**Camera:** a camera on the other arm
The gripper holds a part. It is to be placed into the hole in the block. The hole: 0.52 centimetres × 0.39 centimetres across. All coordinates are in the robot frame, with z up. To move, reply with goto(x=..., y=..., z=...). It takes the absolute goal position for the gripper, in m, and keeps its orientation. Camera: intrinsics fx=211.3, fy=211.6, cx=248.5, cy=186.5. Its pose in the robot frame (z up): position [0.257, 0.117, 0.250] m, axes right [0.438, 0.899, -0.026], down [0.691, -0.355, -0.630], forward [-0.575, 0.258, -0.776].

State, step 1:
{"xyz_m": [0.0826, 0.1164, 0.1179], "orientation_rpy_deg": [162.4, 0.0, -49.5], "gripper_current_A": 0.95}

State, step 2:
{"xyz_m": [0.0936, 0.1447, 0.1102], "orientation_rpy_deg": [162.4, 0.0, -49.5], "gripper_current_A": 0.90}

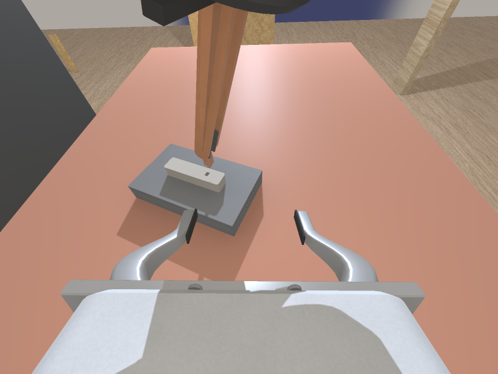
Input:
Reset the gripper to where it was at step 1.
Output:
goto(x=0.0826, y=0.1164, z=0.1179)

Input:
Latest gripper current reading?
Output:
0.90 A
